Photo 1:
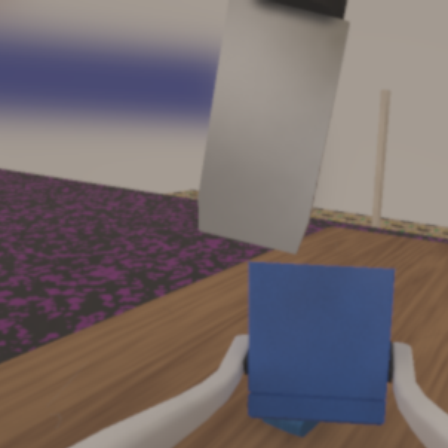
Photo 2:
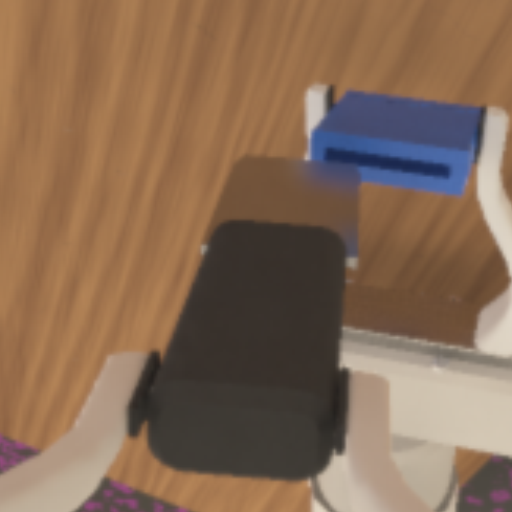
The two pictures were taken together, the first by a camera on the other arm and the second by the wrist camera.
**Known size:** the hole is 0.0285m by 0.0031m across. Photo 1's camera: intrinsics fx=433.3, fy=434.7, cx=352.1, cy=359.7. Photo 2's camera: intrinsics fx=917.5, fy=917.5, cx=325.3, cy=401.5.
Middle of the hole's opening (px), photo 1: (323, 265)
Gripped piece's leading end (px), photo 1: (248, 242)
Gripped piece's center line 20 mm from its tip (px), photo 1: (263, 157)
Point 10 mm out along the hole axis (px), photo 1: (324, 224)
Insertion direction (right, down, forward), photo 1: [-0.05, 0.98, 0.19]
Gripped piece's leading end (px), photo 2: (299, 161)
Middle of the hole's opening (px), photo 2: (386, 162)
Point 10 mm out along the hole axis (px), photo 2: (378, 176)
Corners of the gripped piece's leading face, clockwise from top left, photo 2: (245, 154), (354, 163), (353, 167), (245, 158)
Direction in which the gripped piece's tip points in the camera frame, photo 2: [0.05, -0.54, 0.84]
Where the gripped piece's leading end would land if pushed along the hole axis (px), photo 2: (304, 155)
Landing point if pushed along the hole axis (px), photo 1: (248, 261)
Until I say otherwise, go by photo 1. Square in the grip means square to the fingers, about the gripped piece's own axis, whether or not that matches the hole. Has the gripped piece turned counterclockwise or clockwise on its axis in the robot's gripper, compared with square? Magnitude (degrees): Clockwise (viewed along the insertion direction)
0°
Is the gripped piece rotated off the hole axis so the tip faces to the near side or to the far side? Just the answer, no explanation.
Far side
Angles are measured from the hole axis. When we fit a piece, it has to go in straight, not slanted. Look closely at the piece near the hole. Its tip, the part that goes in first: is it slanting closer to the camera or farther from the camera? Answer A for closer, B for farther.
B
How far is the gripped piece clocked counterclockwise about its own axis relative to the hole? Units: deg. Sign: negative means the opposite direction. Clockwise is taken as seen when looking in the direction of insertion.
0
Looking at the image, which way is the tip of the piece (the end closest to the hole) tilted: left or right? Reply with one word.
left
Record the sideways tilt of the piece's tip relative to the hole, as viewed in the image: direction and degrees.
Left, 10°
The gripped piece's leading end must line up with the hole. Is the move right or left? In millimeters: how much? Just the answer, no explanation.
19 mm right
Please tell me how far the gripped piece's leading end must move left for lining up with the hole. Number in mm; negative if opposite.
-19
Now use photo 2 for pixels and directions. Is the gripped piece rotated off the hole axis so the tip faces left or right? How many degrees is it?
10° left
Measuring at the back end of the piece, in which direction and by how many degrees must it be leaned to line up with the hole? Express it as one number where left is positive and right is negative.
+10°
